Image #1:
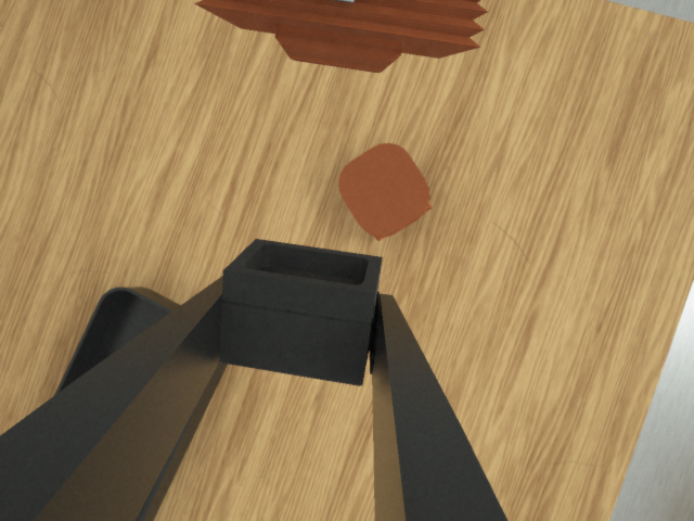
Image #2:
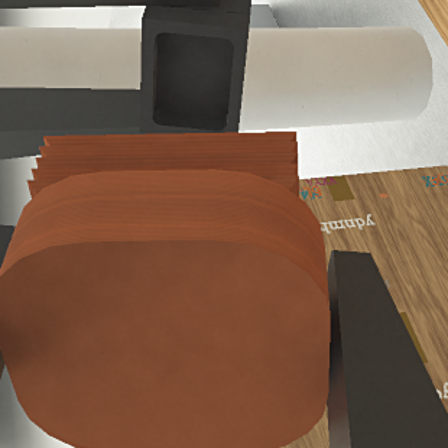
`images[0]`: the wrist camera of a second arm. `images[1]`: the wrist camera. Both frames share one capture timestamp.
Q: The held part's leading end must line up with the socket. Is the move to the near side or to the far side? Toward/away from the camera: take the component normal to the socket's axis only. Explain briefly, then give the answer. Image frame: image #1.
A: Image #1: leading end at [336, 66], socket at [309, 263]
Image #2: leading end at [185, 213], socket at [191, 83]
Let g be the gap along the axis, d the offset away from image #1's camera, and s the offset to the right in image #1
s ≈ 1.8 mm
In image #1 it looks 44.3 mm out along the axis: 0.94 g + 0.34 d = 44.3
In image #2 it looks 3.5 mm across the axis (right is positive): 0.97 d + 0.25 s = 3.5
Solving: g = 46.0 mm, d = 3.1 mm
So: Near side
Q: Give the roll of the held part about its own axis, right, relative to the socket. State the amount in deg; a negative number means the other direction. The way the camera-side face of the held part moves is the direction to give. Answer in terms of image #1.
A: +7
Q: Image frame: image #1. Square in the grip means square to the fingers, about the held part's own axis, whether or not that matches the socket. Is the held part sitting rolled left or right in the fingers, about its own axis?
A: Right
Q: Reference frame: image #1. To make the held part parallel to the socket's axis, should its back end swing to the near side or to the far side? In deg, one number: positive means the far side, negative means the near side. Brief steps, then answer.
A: If it were straight, the held part would be seen about 90° from end-on
It's seen about 92° from end-on
Its back end leans 92 - 90 = 2° to the far side, so its leading end points to the near side
So: -2
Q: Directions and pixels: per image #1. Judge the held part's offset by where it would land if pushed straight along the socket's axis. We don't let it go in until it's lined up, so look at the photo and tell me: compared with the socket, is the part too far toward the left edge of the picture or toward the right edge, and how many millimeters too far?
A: Toward the right edge, 1.8 mm
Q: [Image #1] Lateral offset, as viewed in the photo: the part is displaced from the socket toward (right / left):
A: Right
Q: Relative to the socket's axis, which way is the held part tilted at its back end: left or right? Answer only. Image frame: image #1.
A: Right
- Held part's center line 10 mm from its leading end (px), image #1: [342, 18]
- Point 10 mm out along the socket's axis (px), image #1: [313, 223]
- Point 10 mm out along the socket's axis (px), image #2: [187, 106]
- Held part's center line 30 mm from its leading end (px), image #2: [169, 335]
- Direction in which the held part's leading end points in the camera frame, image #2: [0.01, -0.57, 0.82]
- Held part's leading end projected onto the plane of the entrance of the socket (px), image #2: [204, 89]
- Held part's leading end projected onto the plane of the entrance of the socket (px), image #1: [317, 259]
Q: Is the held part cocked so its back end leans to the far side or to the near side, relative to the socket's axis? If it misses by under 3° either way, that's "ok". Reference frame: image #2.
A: ok
